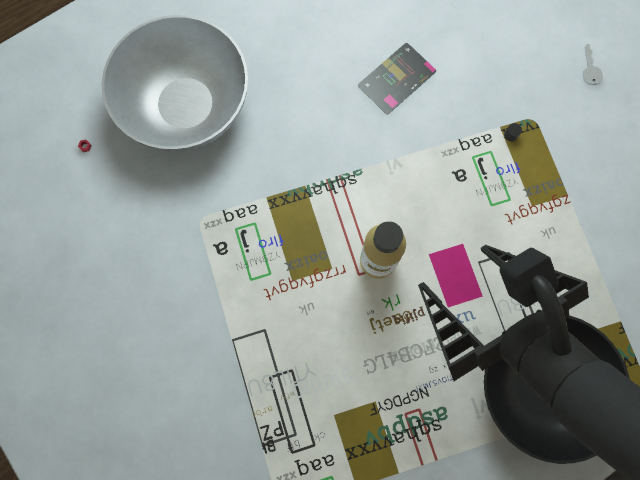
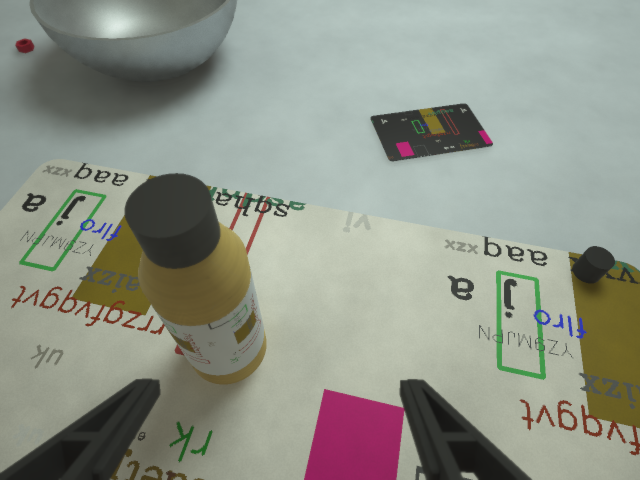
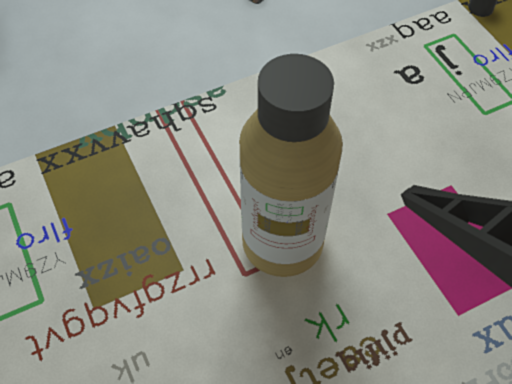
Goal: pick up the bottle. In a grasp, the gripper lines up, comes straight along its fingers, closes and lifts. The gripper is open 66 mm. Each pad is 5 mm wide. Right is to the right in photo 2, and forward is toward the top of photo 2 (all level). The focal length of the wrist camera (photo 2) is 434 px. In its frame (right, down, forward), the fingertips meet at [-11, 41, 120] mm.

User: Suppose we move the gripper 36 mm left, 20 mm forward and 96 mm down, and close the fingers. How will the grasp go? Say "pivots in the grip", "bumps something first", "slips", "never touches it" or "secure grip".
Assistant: never touches it

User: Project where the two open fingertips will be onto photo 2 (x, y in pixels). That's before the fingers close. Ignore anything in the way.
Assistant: [151, 406] and [288, 406]

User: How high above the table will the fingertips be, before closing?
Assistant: 14 mm

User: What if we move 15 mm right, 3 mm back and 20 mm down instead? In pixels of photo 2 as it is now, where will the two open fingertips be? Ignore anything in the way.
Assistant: [226, 417] and [439, 417]

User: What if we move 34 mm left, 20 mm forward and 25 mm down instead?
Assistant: [96, 351] and [285, 352]

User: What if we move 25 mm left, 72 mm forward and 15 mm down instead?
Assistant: [148, 217] and [312, 218]

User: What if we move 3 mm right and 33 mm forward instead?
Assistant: [193, 282] and [398, 282]

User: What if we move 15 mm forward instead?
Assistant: [171, 333] and [393, 334]

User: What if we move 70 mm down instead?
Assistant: [211, 440] and [373, 440]

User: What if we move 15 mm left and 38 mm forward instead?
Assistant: [140, 268] and [342, 269]

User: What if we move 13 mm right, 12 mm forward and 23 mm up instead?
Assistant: [194, 311] and [458, 312]
